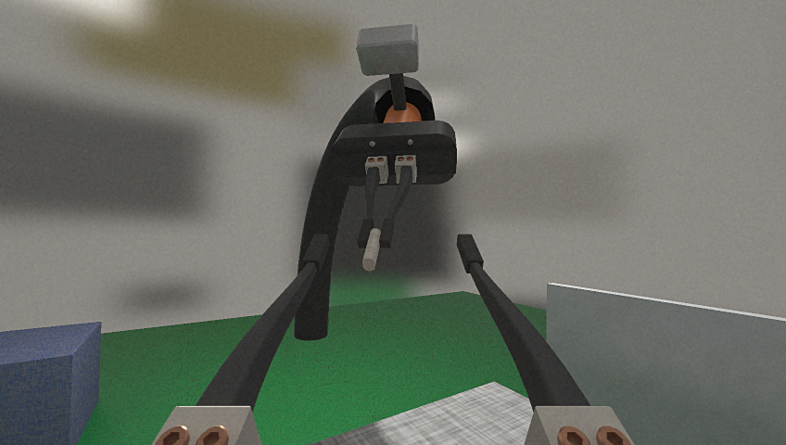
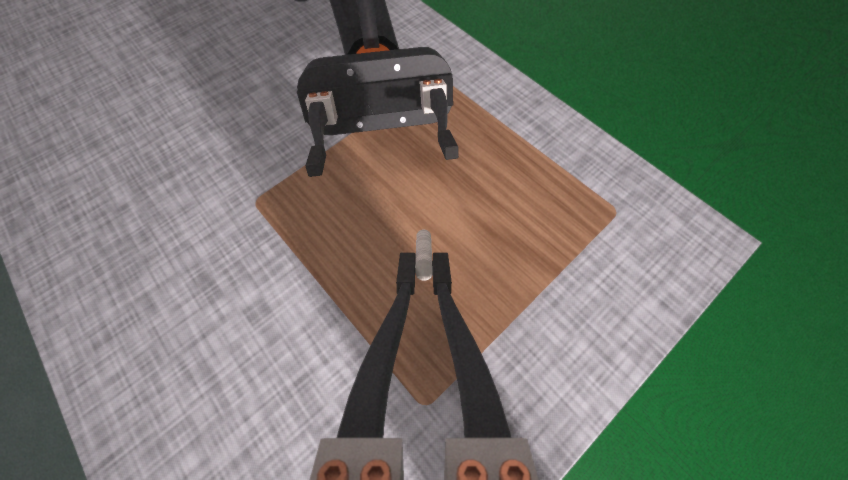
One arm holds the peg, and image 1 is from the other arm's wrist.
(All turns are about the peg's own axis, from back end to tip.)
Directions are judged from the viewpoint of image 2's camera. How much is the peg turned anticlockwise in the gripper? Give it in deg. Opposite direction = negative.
+4
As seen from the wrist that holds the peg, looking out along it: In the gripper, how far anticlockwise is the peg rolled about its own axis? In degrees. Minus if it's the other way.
+4
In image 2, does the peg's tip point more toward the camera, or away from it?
Away
